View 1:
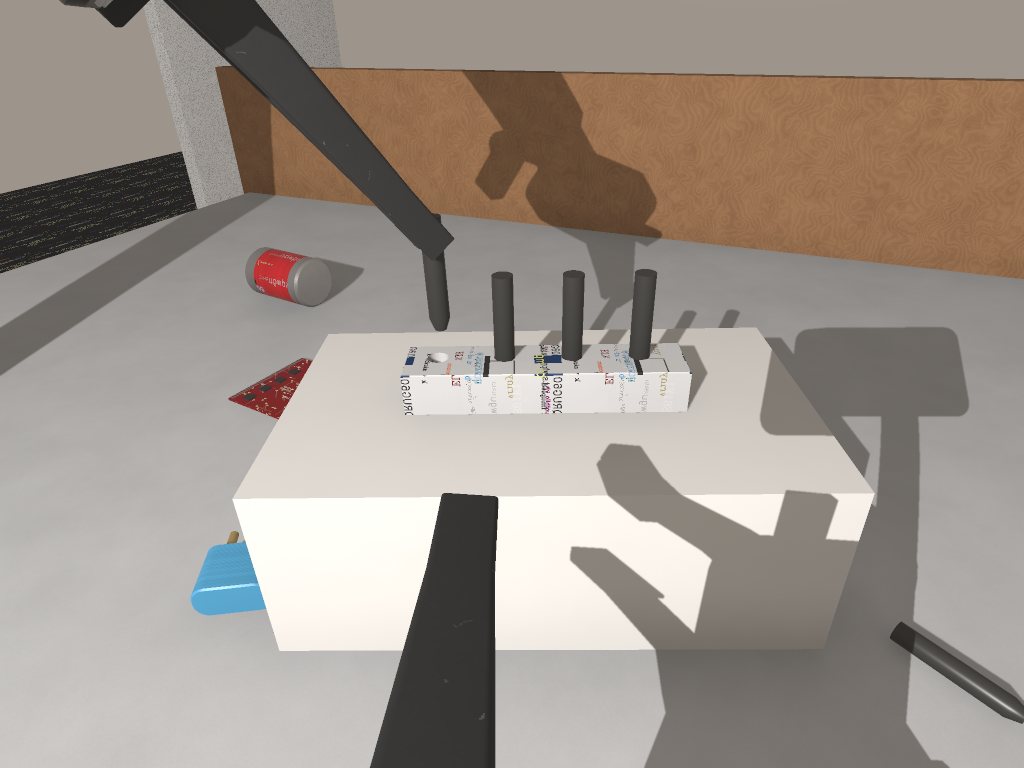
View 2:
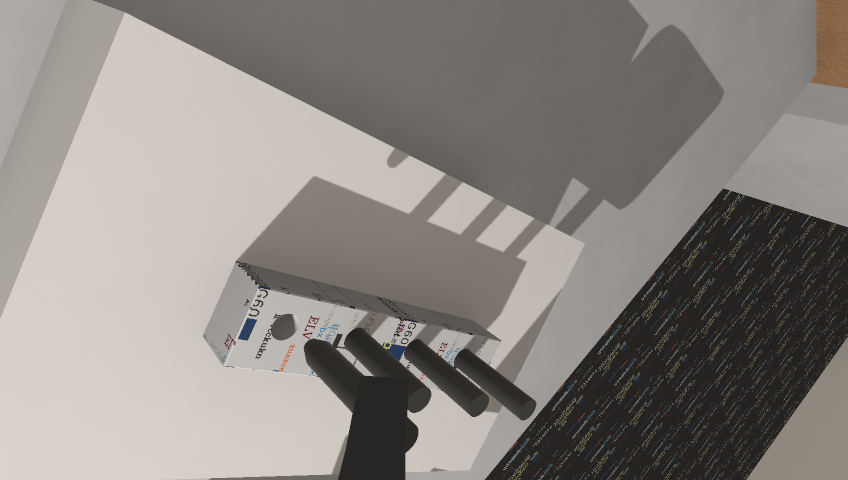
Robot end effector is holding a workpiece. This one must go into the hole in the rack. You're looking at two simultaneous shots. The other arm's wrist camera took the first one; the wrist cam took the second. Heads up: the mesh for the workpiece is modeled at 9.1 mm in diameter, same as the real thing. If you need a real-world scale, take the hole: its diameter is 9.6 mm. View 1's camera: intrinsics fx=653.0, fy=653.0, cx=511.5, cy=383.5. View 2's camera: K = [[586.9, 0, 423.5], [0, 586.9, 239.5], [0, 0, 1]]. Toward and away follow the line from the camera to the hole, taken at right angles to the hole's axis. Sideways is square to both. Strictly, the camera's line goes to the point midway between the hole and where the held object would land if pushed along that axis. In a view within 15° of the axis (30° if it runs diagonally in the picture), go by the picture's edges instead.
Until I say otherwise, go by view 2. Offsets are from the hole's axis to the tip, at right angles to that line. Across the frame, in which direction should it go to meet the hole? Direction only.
left

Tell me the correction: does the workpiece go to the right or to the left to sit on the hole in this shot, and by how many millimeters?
To the left, 2.0 millimeters

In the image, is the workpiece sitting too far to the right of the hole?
Yes

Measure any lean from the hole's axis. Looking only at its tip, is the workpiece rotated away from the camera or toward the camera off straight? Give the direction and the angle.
Away from the camera, 2°

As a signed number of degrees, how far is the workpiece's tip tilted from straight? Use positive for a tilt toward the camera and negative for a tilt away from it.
-2°

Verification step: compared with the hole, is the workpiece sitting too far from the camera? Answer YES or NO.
YES
